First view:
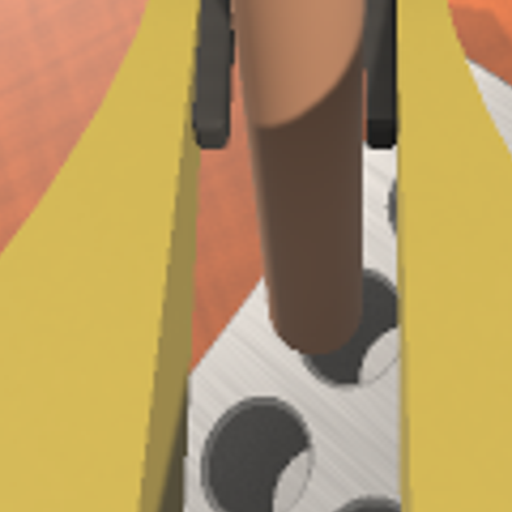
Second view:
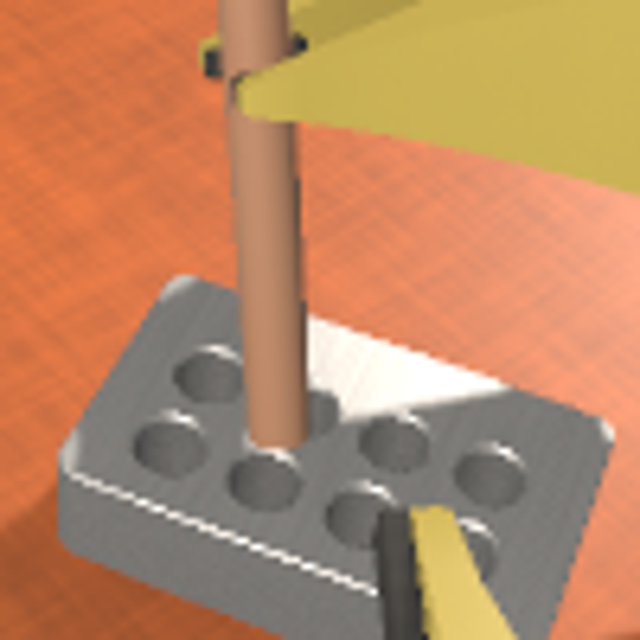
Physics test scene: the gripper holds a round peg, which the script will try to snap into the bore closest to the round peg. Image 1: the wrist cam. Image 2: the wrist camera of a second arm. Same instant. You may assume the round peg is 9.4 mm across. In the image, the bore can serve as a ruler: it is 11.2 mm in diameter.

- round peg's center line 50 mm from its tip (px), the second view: (261, 121)
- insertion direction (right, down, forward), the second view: [0.00, 0.71, 0.70]
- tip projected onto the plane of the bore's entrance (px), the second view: (272, 478)
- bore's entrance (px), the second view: (265, 479)
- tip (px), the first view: (315, 306)
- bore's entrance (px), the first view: (351, 327)
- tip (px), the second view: (279, 433)
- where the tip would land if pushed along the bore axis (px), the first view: (351, 338)
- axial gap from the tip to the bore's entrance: 11 mm
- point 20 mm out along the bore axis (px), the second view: (277, 395)
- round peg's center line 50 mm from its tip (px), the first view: (301, 70)
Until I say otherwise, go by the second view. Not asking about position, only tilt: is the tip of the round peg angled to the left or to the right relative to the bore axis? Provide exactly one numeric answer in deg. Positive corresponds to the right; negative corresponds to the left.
10
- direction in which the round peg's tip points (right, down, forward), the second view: [0.11, 0.89, 0.44]
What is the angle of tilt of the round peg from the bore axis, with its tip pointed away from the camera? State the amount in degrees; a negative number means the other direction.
-17
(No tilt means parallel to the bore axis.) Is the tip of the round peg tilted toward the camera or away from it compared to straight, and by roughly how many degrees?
Toward the camera, 17°
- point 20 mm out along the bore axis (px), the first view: (283, 265)
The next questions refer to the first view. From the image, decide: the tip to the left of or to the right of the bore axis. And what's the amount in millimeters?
0 mm
